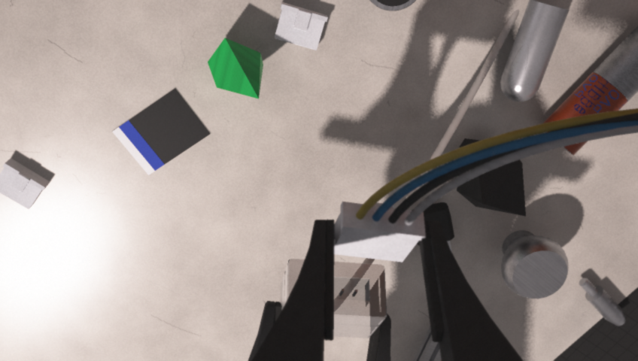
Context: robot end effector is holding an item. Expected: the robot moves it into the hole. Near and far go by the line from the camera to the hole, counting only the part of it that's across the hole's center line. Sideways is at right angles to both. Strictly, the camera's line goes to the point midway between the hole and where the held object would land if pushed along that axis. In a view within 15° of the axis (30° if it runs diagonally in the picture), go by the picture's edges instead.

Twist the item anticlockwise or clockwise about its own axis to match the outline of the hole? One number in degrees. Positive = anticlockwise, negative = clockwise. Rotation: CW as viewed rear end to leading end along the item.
+1
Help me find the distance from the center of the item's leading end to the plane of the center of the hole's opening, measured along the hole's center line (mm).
28.3 mm
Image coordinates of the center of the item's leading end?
(366,247)
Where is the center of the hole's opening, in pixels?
(337,287)
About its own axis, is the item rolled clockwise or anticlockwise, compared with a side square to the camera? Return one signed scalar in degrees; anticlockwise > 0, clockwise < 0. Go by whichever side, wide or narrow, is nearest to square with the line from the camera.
+30
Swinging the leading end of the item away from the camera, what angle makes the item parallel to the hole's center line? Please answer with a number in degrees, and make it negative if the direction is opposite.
+5
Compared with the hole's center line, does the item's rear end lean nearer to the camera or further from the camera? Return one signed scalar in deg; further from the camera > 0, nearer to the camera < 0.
+5
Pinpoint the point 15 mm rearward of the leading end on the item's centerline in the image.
(383,220)
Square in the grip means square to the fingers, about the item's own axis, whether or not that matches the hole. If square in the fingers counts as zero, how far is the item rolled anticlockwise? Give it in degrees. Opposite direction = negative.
+1
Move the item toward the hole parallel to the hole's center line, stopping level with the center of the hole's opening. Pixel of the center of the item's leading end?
(345,283)
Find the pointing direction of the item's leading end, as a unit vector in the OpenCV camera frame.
[-0.23, 0.54, 0.81]
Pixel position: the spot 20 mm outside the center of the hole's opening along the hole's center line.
(350,263)
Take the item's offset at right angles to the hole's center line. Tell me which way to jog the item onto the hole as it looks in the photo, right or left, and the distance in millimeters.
Left, 1.6 millimeters
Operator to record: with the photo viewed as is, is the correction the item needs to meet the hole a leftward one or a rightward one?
Leftward
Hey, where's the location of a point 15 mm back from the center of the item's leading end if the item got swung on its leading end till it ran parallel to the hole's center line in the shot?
(379,223)
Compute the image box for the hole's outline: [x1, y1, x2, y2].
[304, 274, 370, 301]
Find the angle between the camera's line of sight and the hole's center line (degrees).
22 degrees
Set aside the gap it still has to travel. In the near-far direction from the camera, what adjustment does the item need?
Move it nearer the camera.
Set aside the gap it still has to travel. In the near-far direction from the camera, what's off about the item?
It's too far from the camera.
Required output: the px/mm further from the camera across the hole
3.1
